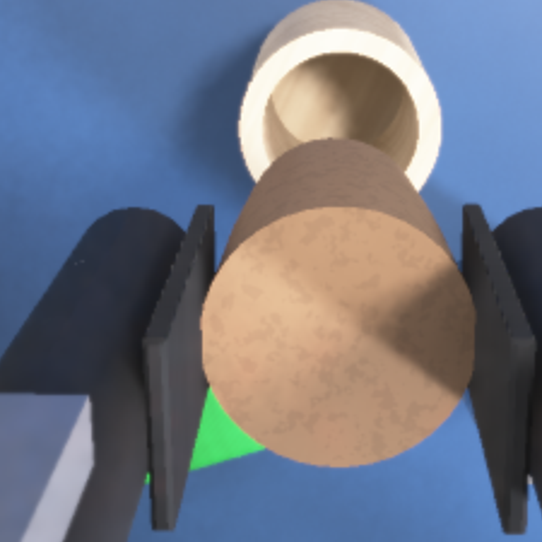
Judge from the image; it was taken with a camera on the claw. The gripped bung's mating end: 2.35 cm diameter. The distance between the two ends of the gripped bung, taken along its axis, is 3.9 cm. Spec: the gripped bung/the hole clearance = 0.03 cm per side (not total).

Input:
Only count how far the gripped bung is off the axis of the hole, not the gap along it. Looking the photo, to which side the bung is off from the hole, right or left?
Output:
Left
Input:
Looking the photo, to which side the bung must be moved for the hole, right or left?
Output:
Right
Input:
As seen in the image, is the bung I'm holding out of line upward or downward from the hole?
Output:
downward
